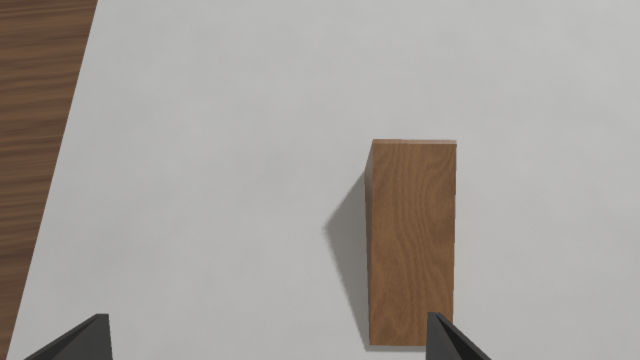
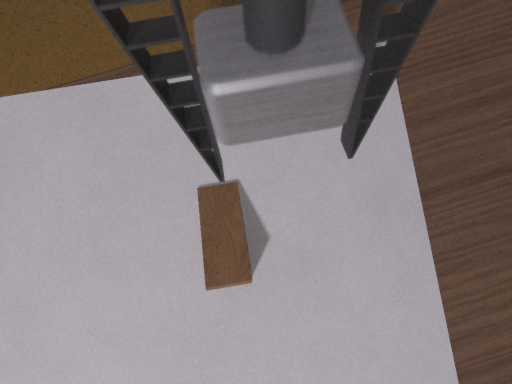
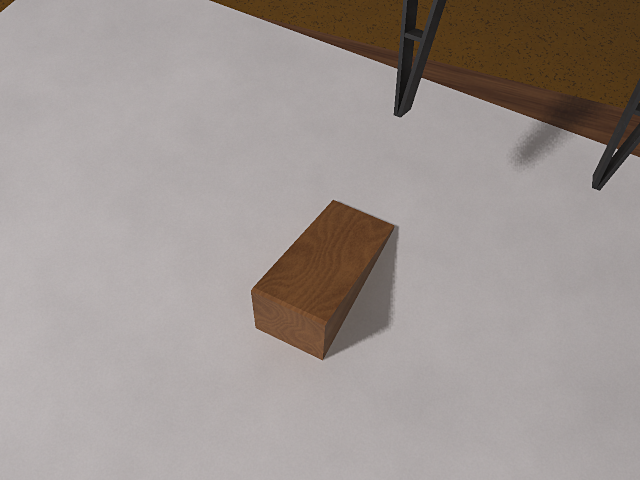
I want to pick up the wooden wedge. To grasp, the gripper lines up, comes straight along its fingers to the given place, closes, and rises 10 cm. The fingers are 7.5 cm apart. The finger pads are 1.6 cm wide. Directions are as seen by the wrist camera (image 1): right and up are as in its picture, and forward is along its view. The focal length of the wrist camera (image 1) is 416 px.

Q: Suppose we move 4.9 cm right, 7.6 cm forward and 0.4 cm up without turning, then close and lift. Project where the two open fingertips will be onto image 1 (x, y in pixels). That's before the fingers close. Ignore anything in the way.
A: [318, 262] and [496, 261]

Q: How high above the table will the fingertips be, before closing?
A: 1.2 cm

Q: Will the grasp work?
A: Yes

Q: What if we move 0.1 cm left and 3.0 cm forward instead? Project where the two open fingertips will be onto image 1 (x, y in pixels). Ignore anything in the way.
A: [155, 306] and [397, 305]
